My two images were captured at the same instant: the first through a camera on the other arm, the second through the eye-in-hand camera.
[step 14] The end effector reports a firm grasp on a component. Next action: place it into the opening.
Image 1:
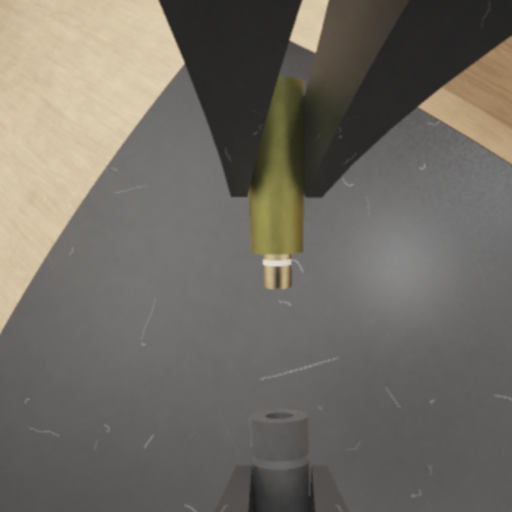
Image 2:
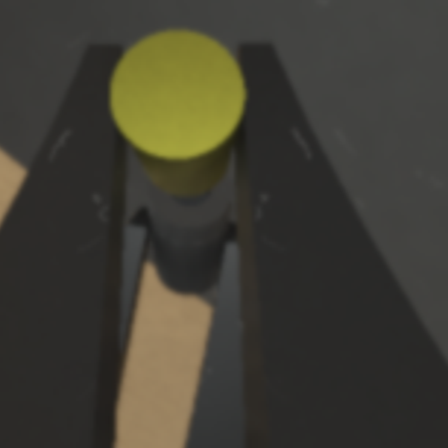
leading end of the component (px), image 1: (278, 286)
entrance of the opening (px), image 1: (279, 415)
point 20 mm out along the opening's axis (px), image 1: (275, 295)
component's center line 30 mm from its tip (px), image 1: (274, 93)
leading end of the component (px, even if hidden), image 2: (187, 162)
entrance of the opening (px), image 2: (190, 188)
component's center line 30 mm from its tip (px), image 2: (177, 98)
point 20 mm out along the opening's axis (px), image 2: (192, 124)
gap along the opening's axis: 21.3 mm
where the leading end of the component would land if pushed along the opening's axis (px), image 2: (186, 224)
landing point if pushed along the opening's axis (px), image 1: (281, 422)
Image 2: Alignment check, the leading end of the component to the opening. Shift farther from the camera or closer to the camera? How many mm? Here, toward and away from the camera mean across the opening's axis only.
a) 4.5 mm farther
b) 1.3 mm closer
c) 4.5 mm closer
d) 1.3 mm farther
a
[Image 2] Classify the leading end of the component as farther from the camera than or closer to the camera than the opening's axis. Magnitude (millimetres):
closer, 4.5 mm
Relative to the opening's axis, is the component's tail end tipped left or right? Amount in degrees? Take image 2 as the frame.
left, 1.4°
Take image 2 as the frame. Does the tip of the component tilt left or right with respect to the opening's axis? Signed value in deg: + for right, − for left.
+1.4
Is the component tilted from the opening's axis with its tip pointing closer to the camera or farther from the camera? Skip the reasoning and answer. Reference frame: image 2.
farther
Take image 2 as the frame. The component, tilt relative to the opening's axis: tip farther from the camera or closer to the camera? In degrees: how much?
farther, 11.1°
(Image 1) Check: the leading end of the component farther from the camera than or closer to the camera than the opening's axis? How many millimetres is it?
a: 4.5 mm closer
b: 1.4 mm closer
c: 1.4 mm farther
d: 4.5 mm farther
a
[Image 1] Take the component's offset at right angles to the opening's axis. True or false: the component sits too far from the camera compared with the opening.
False
